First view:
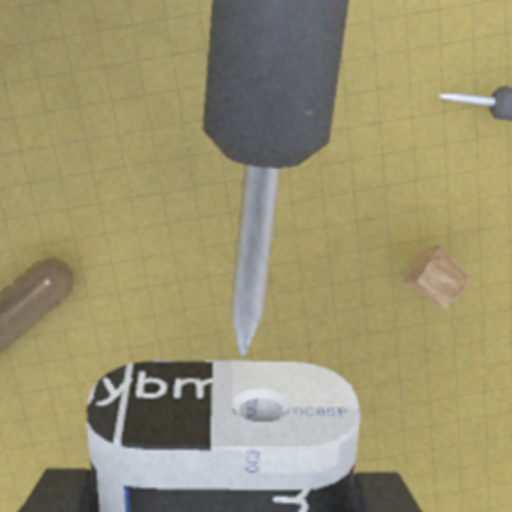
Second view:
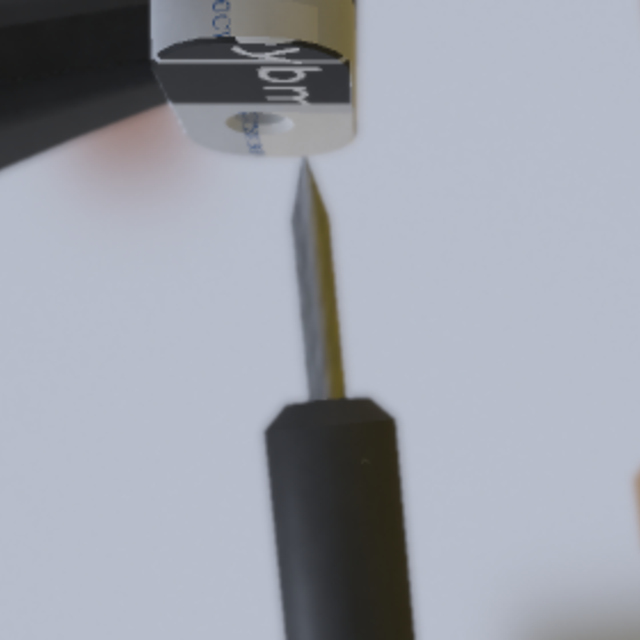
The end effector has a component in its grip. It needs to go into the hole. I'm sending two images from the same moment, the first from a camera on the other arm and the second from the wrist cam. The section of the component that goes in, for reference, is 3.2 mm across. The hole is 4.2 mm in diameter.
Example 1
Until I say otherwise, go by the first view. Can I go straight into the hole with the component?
No. Swing the component's back end 4° left and 5° toward the camera, pivoting on its leading end. Move the component 1.9 mm right and 3.6 mm toward the camera. Then push it straight in.
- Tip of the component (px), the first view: x=242, y=354
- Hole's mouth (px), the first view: x=261, y=405
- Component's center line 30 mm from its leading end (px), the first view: x=278, y=20
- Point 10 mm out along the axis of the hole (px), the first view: x=265, y=311
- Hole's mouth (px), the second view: x=259, y=124
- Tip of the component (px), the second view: x=304, y=157
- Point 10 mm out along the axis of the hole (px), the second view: x=259, y=250
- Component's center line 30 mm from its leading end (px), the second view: x=340, y=535
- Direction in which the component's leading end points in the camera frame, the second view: [-0.09, -0.99, -0.12]
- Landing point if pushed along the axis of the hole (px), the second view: x=304, y=116
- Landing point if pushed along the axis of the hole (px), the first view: x=241, y=382
